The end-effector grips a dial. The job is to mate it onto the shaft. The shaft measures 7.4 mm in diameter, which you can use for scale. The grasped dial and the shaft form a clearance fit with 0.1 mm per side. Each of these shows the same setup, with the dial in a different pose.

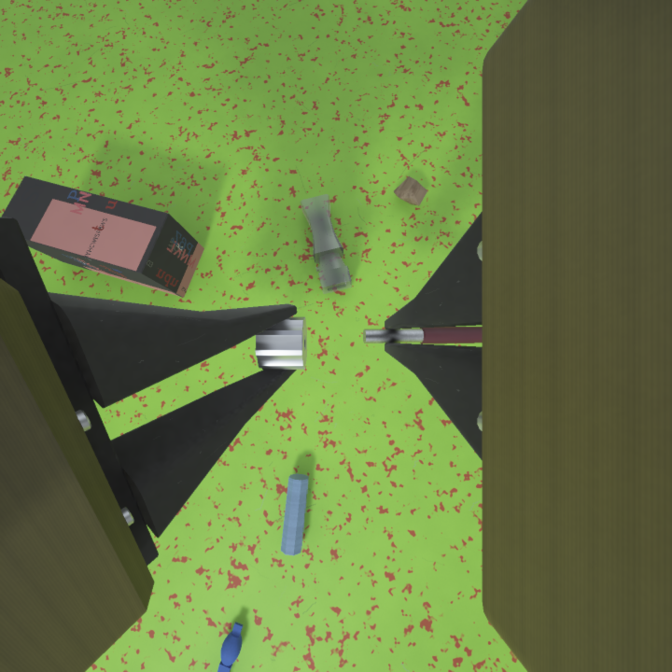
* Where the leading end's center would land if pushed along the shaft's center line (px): (363, 342)
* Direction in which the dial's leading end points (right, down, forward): [1.00, 0.00, 0.02]
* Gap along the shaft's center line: 30.2 mm

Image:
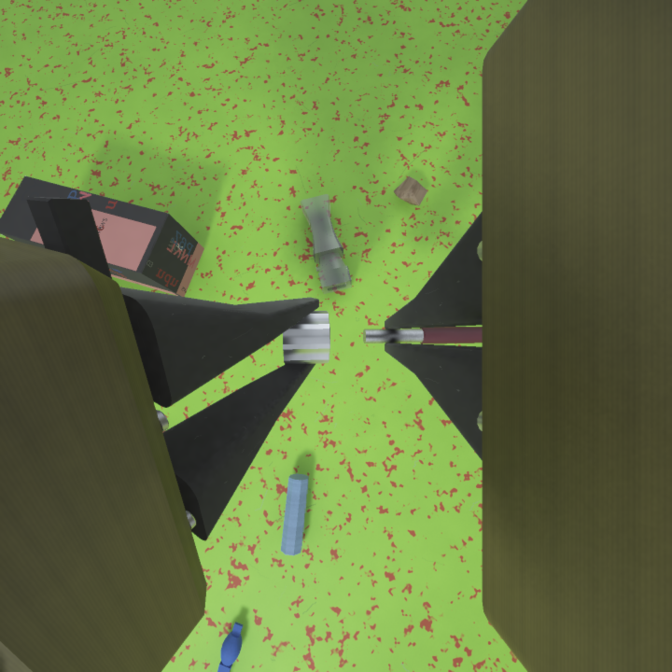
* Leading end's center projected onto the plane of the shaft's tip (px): (364, 336)
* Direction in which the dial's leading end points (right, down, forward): [0.99, -0.01, 0.13]
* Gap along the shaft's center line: 18.9 mm

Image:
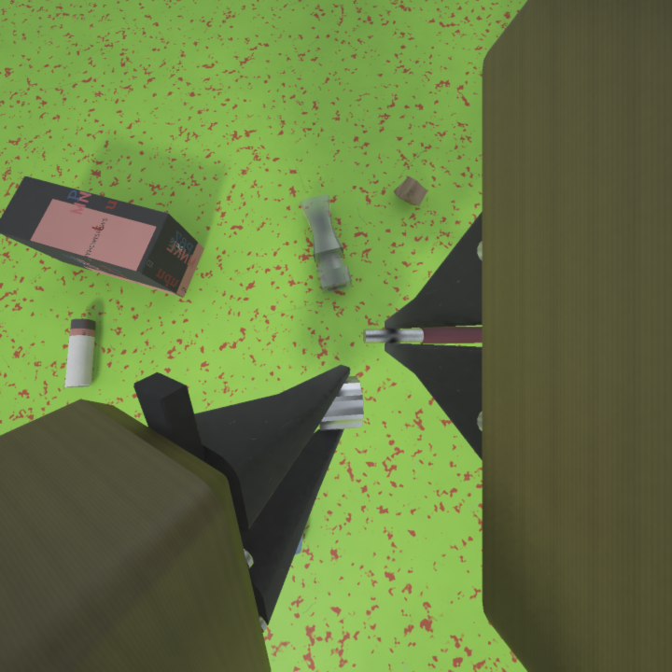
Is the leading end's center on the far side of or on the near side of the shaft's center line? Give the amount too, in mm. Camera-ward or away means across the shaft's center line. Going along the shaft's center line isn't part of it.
Far side, 9.3 mm
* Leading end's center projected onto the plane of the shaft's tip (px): (363, 401)
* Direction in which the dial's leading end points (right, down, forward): [0.99, -0.04, 0.11]
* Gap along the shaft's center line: 2.3 mm

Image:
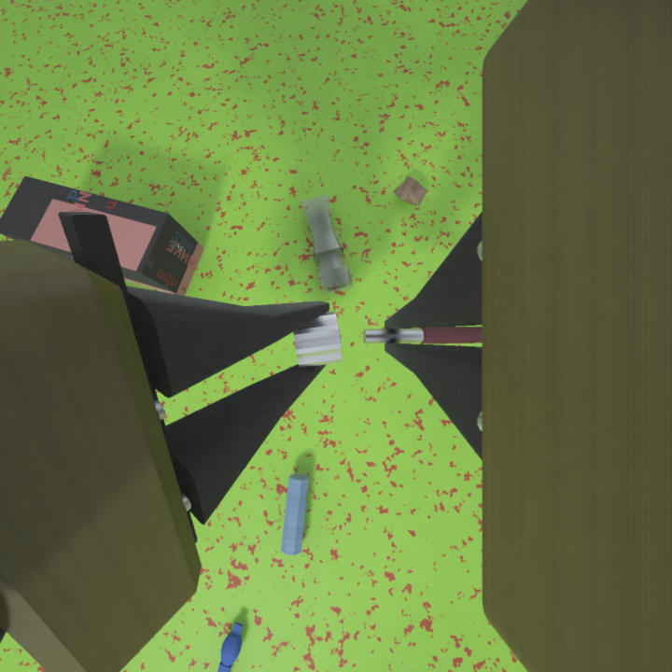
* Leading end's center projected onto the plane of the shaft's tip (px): (363, 336)
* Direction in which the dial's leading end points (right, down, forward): [0.99, -0.14, 0.08]
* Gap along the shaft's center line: 13.2 mm

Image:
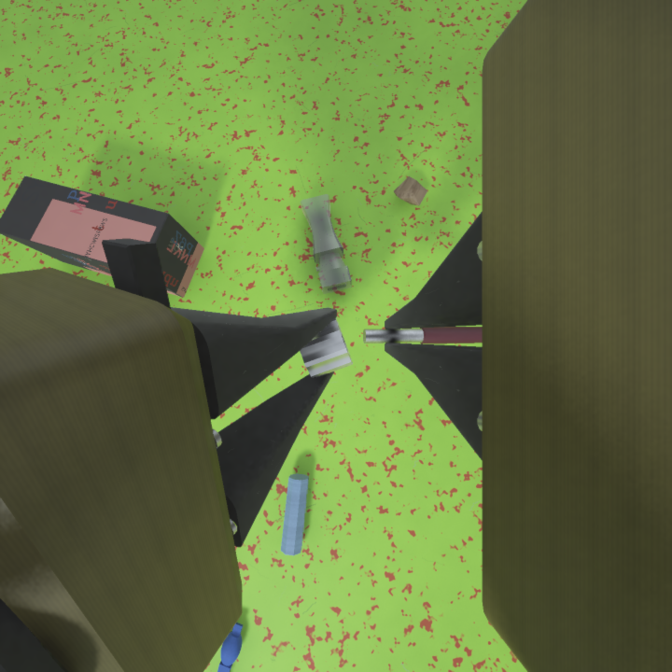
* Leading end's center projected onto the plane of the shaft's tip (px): (363, 340)
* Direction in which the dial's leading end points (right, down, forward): [0.94, -0.35, -0.04]
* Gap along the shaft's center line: 9.9 mm

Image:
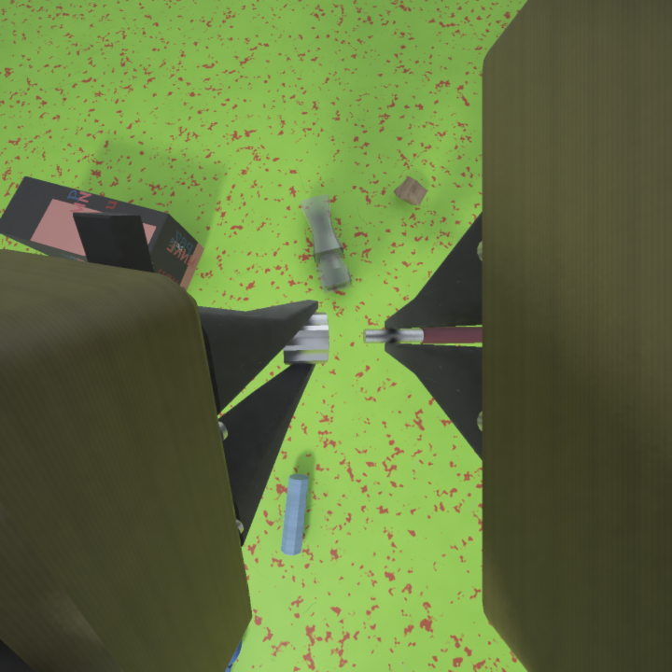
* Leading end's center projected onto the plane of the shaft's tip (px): (362, 337)
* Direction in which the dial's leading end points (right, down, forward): [0.99, -0.02, 0.14]
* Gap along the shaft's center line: 19.3 mm

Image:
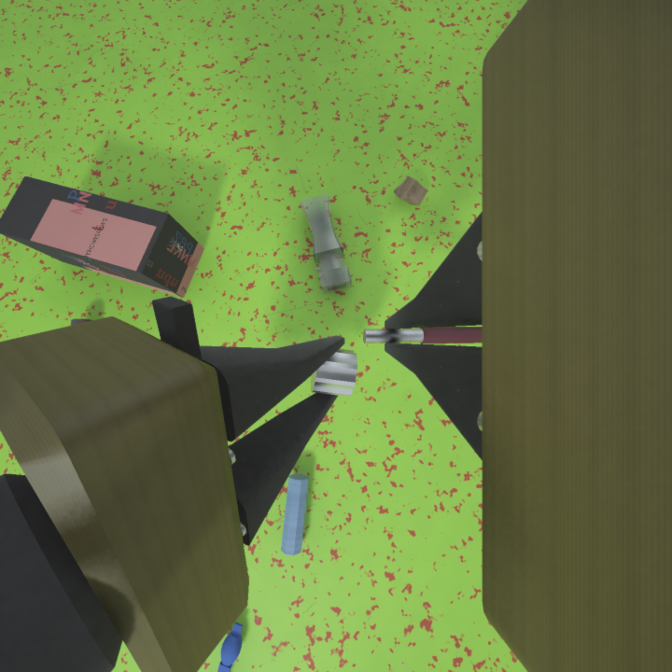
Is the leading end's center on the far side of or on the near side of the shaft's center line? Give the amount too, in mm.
Far side, 20.6 mm
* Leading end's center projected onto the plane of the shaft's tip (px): (357, 373)
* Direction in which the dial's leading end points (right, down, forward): [0.98, 0.15, 0.16]
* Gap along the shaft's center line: 3.6 mm

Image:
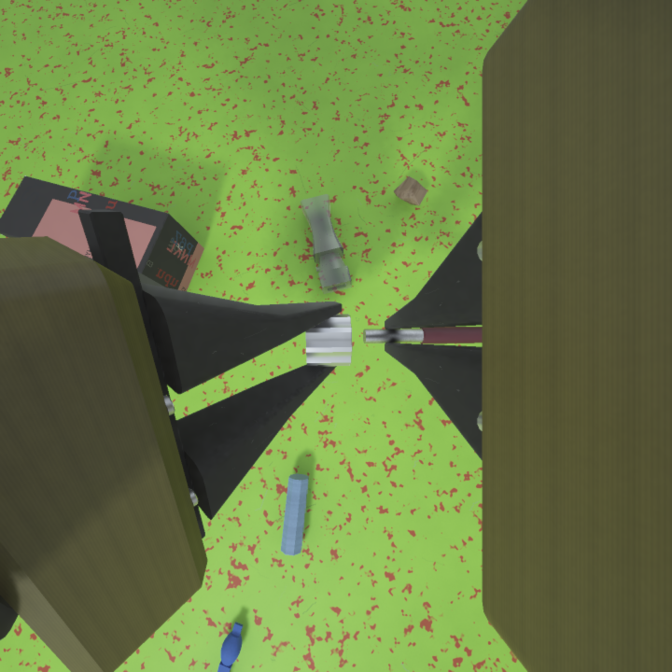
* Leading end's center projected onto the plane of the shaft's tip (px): (364, 339)
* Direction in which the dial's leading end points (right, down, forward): [1.00, -0.01, 0.04]
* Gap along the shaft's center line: 7.5 mm
